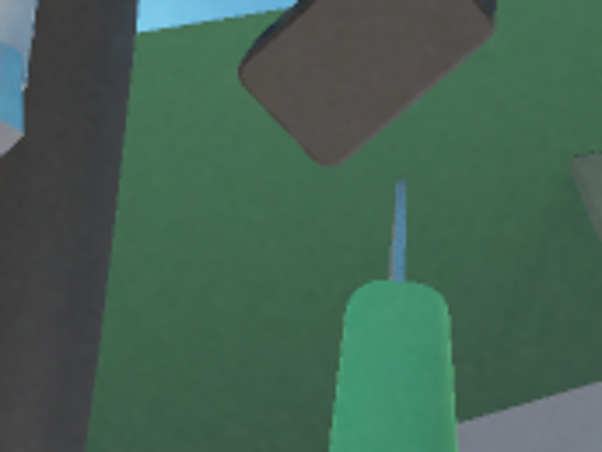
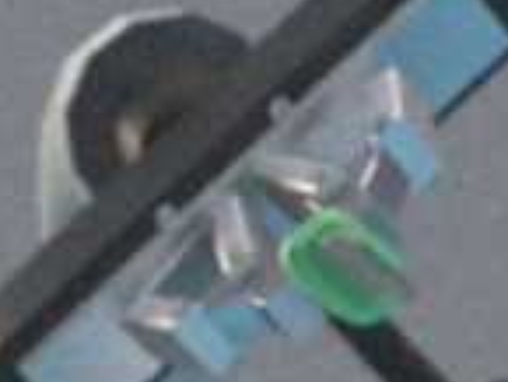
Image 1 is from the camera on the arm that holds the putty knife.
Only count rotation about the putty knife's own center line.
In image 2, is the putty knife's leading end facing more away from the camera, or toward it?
toward
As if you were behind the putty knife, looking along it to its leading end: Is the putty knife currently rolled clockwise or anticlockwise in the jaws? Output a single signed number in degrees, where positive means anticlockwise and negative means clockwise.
-4
